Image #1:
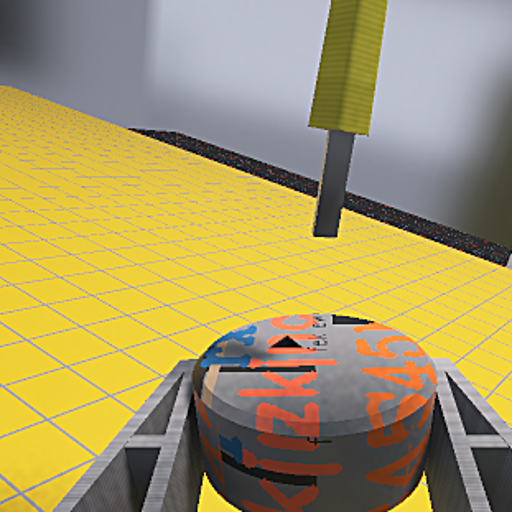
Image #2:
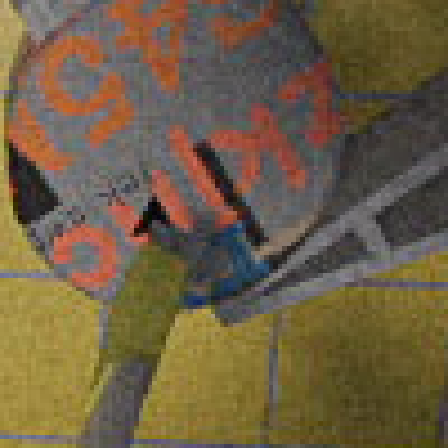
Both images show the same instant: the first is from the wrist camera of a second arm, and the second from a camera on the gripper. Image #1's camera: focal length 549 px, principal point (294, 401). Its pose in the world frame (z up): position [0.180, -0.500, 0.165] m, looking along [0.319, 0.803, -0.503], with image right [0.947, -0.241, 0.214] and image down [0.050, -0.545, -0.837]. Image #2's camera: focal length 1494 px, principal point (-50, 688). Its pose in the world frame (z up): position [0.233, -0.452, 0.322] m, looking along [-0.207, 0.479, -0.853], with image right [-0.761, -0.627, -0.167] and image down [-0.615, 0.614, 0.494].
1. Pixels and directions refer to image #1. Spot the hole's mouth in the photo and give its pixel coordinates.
(286, 343)

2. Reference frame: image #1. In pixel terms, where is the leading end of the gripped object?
(320, 235)

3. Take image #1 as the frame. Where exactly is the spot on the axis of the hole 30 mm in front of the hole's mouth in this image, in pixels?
(281, 168)

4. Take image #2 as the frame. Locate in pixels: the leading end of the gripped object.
(166, 236)

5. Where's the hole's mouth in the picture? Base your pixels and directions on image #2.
(154, 221)

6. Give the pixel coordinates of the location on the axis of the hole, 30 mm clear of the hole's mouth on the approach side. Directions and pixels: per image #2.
(177, 328)

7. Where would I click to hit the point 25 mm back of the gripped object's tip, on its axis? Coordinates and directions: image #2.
(140, 322)

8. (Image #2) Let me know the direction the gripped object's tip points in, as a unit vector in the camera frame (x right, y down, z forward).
[0.22, -0.59, 0.78]

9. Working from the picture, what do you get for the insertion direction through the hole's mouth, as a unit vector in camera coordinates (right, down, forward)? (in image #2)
[0.01, -0.65, 0.76]

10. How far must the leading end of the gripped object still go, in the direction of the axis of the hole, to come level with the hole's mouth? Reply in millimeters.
20.5 mm

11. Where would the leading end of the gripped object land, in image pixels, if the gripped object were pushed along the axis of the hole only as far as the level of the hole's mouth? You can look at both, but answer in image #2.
(150, 169)

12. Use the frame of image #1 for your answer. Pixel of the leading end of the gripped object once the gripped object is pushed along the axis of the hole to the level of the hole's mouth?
(319, 351)

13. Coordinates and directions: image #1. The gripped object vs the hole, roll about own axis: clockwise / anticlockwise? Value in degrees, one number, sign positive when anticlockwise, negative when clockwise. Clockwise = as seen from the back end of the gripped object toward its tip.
32

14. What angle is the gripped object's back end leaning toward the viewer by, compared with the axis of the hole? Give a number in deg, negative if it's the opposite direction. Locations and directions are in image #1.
-8

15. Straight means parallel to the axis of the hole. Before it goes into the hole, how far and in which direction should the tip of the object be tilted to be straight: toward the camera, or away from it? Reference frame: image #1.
8° away from the camera

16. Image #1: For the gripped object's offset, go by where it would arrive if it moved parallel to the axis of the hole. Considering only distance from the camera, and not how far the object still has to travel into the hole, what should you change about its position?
Move it farther from the camera

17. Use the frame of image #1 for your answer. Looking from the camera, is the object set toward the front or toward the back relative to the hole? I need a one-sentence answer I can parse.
It is set toward the front.

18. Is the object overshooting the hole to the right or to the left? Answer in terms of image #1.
right
